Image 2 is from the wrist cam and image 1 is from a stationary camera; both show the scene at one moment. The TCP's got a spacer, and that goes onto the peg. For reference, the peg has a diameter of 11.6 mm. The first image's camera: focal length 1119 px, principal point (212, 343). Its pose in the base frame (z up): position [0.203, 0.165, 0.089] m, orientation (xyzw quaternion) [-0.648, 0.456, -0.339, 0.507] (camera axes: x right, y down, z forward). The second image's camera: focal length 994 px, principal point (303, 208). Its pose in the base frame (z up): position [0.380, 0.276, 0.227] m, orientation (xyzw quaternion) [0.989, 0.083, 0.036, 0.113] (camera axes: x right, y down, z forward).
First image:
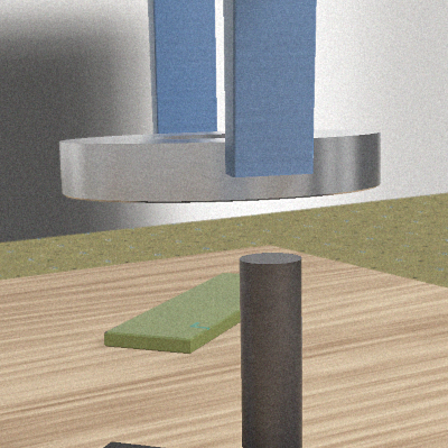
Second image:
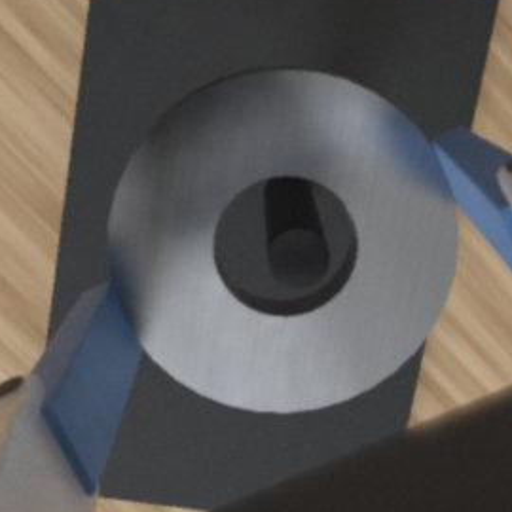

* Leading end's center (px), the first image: (221, 188)
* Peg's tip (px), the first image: (270, 258)
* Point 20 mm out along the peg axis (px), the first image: (269, 148)
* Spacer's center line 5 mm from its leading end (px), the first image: (220, 159)
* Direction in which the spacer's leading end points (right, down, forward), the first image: [0.03, 0.98, 0.21]
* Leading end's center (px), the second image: (281, 234)
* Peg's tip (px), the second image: (299, 259)
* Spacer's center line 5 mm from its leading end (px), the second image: (284, 241)
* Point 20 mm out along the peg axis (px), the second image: (304, 292)
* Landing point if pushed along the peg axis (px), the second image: (279, 215)
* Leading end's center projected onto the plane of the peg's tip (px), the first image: (222, 261)
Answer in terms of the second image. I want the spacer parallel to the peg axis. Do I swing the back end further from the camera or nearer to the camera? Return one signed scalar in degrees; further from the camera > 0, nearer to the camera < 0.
1
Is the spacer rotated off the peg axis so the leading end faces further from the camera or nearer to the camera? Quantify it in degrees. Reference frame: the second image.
Further, 1°
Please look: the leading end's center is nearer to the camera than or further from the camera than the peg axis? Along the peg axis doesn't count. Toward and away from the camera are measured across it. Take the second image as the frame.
Nearer
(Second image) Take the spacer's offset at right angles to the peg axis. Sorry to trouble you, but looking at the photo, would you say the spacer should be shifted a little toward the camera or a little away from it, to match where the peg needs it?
away
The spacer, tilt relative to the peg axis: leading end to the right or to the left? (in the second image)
Left
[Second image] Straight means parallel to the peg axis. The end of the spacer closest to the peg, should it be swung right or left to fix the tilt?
It should be swung right.
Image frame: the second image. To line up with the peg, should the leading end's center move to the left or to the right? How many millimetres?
Right, 2.3 mm
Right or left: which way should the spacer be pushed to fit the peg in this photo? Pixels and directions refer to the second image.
It should be pushed to the right.
